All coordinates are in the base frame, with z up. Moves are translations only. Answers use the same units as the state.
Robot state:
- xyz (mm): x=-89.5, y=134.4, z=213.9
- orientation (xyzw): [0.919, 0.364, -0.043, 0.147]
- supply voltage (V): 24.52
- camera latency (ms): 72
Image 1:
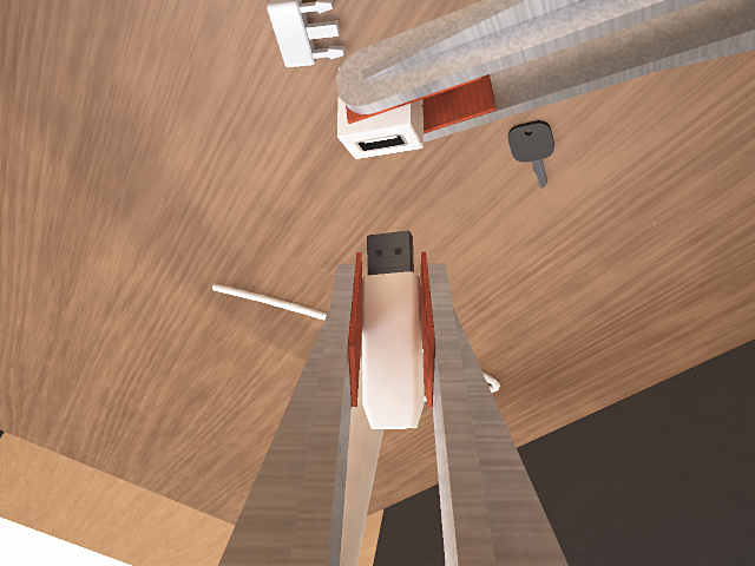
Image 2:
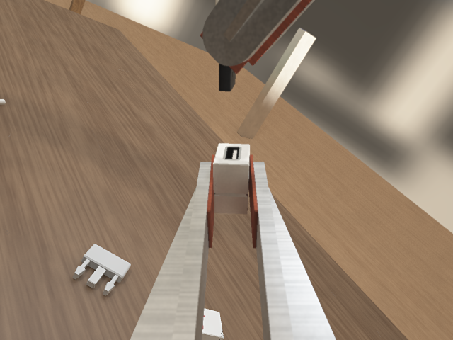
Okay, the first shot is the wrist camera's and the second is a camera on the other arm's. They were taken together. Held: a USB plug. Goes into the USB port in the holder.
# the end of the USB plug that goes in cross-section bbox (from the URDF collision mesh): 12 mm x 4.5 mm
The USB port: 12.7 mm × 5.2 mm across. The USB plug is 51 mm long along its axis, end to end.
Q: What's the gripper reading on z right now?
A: 213.9 mm

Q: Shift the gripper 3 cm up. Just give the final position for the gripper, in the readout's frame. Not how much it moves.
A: x=-89.5, y=134.4, z=243.9
